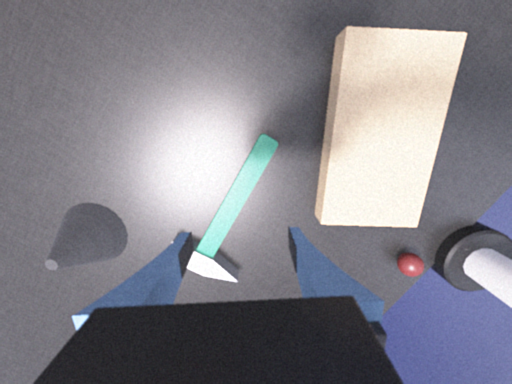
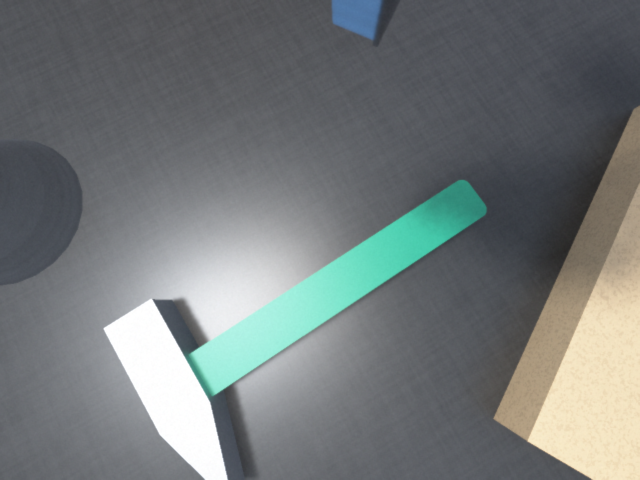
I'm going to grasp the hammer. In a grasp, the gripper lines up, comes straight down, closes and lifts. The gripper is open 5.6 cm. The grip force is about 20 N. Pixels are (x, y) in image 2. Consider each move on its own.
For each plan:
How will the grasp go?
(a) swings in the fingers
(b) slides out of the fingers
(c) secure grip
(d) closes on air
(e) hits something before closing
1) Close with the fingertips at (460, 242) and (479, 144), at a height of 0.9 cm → b
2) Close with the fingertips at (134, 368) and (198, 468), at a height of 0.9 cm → e
